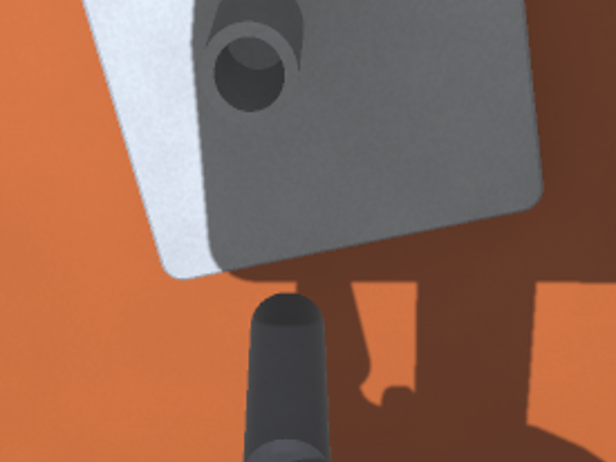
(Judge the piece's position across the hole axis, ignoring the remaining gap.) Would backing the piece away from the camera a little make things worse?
Yes
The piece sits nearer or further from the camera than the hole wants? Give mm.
Further, 16.8 mm.
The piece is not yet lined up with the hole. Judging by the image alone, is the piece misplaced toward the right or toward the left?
Toward the right
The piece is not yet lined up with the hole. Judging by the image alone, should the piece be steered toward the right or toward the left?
Toward the left
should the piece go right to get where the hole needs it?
no
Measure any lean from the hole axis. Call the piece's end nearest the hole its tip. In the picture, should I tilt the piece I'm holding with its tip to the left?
No
